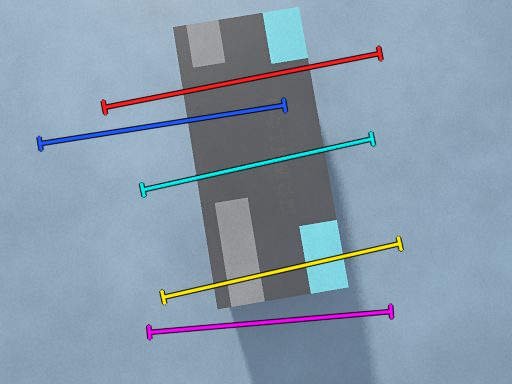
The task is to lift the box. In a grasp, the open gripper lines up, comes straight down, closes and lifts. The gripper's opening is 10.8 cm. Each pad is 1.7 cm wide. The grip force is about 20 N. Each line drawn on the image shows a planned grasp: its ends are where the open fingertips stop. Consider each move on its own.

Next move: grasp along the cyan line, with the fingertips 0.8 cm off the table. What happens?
It's held firmly, and lifts cleanly.

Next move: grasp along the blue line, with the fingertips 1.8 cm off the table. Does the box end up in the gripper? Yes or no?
No

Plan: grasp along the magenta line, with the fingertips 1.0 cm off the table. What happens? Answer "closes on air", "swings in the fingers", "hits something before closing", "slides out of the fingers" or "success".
closes on air

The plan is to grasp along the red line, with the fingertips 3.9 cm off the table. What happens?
The fingers miss it, and close on air.
